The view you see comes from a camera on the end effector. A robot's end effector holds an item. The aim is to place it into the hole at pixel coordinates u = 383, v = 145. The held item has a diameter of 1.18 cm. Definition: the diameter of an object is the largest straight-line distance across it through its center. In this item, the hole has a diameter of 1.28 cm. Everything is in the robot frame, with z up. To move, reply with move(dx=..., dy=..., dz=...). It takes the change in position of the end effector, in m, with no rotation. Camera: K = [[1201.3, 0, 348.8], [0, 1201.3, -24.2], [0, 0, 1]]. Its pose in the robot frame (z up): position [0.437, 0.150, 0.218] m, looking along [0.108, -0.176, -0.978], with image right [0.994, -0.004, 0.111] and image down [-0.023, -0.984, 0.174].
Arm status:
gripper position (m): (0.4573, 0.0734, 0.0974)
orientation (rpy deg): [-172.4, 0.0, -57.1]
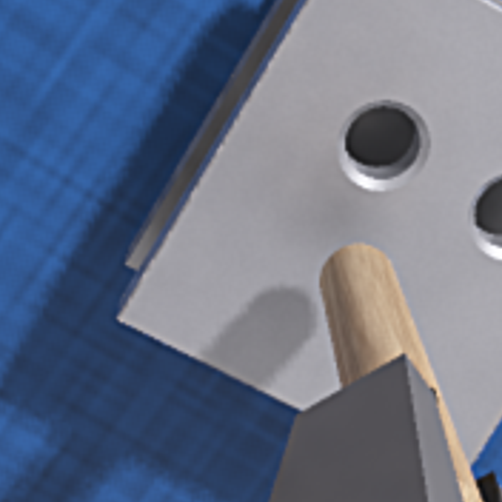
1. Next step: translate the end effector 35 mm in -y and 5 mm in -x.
move(dx=-0.0050, dy=-0.0350, dz=0.0000)

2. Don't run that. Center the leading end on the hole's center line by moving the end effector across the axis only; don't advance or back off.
move(dx=0.0060, dy=0.0174, dz=0.0000)

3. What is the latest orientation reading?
[-172.4, 0.0, -57.1]
